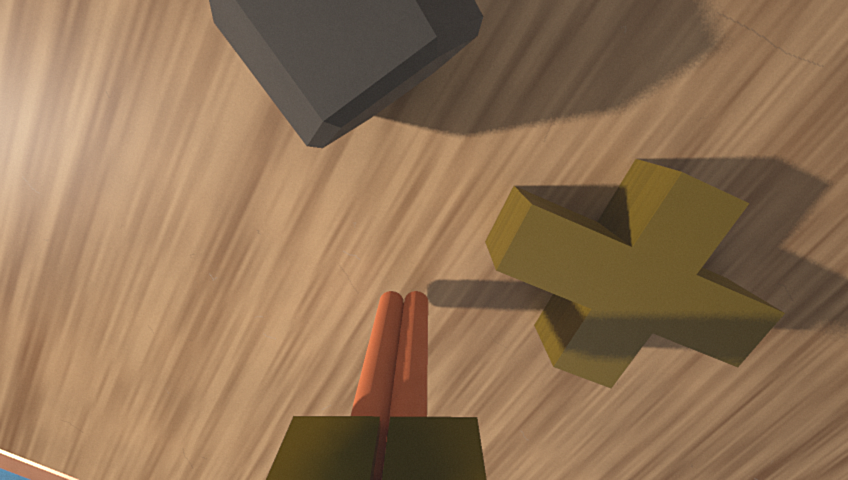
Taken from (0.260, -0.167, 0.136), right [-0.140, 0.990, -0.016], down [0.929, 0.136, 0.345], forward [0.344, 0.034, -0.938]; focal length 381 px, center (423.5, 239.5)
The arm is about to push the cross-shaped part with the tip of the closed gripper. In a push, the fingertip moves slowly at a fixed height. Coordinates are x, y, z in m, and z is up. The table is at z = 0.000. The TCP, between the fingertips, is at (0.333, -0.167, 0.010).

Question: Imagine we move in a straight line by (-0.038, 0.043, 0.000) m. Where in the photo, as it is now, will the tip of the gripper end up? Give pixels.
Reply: (539, 225)

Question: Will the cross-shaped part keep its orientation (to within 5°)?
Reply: No

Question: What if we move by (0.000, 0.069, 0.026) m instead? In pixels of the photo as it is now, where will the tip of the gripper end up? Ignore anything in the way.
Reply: (614, 374)
